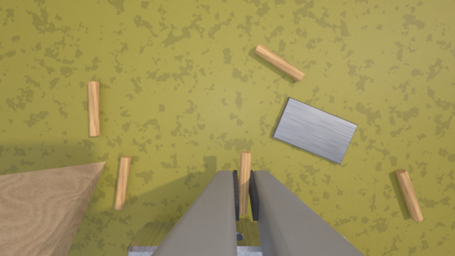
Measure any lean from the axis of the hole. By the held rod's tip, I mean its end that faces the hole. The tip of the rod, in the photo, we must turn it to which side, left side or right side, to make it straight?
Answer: right
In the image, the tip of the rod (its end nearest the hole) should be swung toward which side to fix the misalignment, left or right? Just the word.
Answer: right
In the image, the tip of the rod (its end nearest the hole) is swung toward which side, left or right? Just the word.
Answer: left
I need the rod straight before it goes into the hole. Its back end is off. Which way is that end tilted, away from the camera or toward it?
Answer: Toward the camera.
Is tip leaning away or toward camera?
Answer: away
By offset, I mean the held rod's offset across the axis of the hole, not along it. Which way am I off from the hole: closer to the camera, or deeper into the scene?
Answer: Deeper into the scene.
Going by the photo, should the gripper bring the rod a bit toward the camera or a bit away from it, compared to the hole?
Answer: A bit toward the camera, 4 mm.
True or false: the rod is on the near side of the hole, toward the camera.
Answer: False
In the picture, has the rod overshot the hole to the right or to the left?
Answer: It has overshot to the right.
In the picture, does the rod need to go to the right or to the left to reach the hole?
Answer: It needs to go to the left.
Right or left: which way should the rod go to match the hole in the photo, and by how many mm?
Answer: Left, 2 mm
